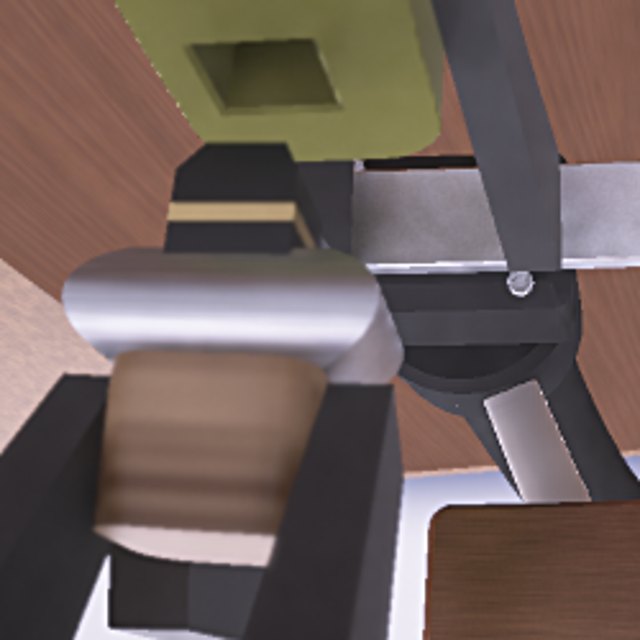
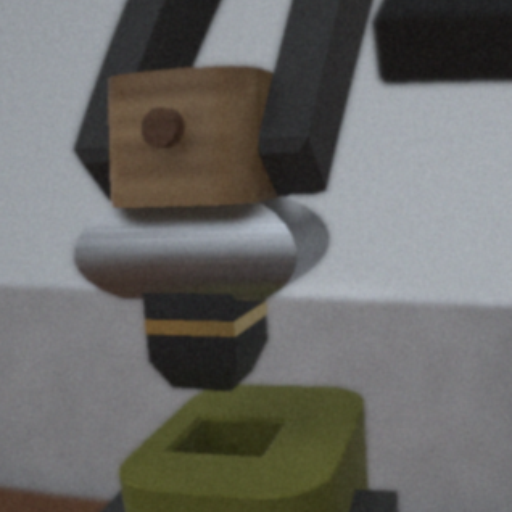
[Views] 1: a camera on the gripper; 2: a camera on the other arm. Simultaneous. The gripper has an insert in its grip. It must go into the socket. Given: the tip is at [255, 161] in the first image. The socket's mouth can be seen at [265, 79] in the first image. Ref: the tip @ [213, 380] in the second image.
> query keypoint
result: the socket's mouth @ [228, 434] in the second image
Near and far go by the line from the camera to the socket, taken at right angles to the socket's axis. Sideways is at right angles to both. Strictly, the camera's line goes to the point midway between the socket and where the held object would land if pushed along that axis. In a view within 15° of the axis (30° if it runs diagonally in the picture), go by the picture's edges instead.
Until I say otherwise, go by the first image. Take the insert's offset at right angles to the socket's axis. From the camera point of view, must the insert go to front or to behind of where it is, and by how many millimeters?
To front, 2.4 mm

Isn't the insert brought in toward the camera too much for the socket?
No

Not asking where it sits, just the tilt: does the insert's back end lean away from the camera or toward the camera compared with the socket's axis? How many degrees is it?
0.0°

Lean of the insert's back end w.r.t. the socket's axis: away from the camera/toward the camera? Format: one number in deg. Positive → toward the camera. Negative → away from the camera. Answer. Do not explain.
0.0

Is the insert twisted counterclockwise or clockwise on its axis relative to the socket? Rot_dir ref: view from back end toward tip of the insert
clockwise

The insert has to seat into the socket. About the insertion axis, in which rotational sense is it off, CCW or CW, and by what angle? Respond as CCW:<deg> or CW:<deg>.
CW:2.5

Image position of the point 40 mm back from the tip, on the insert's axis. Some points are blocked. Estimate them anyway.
[219, 528]

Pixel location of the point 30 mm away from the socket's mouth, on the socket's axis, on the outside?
[234, 335]

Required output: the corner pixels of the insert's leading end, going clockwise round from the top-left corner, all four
[206, 142], [286, 141], [303, 180], [227, 180]

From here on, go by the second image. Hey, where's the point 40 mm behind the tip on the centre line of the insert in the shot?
[198, 91]

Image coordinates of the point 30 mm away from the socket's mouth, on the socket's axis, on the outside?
[212, 230]

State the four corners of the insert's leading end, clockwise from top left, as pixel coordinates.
[172, 388], [197, 370], [252, 372], [230, 391]

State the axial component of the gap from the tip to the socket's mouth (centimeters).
0.91 cm

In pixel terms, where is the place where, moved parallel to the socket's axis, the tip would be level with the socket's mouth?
[219, 440]

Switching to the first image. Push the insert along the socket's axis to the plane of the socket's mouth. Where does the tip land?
[265, 90]

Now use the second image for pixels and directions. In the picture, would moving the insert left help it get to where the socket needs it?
No

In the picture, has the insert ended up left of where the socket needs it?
Yes
